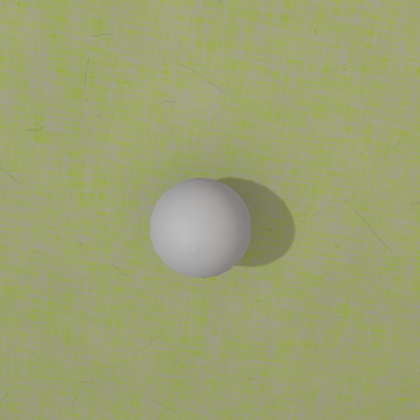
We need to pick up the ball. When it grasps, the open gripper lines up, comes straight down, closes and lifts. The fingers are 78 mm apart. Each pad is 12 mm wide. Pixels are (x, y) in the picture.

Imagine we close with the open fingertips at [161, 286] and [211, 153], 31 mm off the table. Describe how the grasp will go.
It's held firmly, and lifts cleanly.
